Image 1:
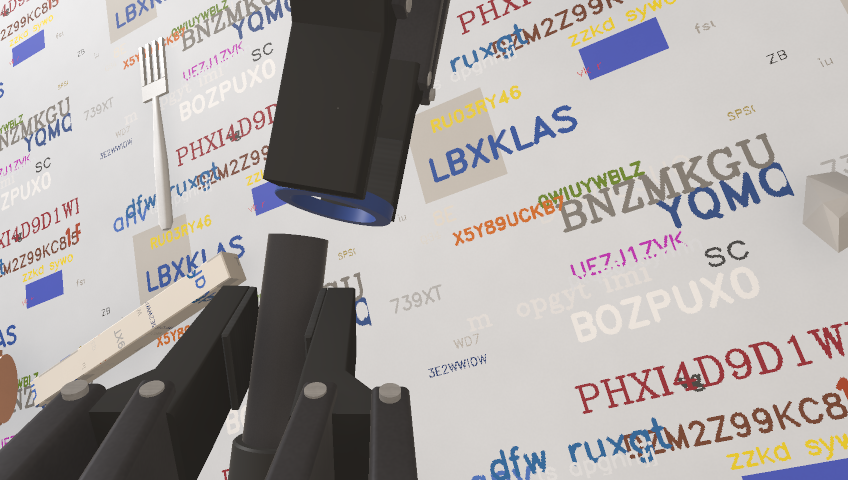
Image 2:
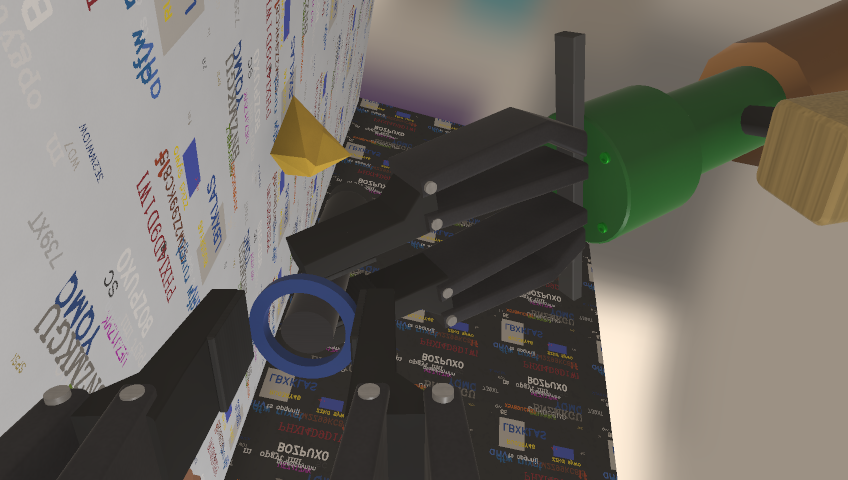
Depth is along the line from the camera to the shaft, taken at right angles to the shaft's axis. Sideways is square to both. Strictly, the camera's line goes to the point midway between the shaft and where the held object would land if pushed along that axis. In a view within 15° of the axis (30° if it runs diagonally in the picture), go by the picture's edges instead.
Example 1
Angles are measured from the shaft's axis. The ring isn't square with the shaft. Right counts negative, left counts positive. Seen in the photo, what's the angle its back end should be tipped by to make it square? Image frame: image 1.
8°
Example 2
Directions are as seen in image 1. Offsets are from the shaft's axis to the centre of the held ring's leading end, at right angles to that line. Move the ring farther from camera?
Yes
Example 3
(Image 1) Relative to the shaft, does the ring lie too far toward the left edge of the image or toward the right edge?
It lies too far toward the right edge.
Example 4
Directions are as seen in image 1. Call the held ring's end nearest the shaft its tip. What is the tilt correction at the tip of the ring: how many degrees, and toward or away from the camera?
2° away from the camera
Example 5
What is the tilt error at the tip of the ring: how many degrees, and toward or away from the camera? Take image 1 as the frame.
2° toward the camera
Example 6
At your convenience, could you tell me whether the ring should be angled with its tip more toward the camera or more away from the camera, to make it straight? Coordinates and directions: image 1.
Away
